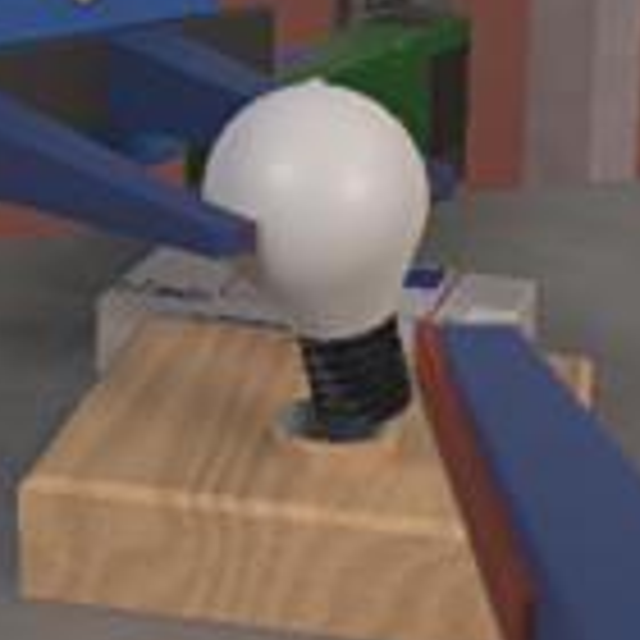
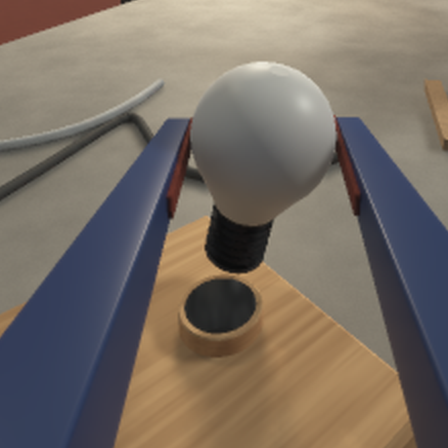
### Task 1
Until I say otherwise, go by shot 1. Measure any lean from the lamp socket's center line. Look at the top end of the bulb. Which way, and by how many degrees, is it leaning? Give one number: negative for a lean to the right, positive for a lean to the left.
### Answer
+13°
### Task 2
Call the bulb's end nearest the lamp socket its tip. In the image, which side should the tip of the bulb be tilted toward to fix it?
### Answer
Left
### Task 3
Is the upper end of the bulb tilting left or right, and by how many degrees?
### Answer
Left, 13 degrees
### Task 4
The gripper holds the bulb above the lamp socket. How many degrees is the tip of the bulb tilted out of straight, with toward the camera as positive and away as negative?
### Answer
-4°
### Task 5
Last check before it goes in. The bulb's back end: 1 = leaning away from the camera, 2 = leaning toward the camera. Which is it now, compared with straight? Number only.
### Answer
2
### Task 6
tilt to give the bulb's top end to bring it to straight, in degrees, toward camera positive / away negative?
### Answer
-4°
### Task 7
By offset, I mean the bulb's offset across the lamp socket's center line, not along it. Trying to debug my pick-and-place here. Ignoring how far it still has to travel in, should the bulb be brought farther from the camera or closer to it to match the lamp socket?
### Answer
Farther
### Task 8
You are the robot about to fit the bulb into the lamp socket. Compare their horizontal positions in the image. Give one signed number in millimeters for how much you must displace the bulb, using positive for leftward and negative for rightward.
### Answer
+5.1 mm
